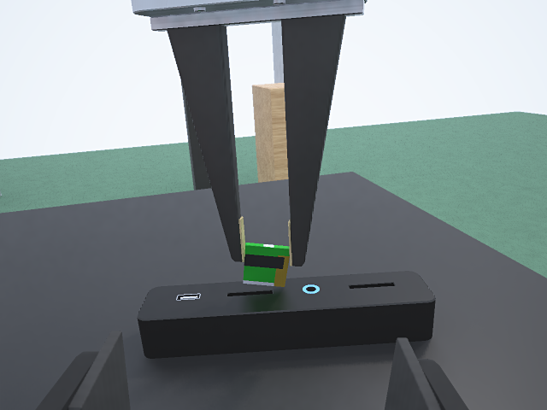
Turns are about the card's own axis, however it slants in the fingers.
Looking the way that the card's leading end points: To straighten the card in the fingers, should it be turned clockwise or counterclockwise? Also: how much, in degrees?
11° clockwise
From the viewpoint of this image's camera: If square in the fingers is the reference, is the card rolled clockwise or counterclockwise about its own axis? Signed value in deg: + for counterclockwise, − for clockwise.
+11
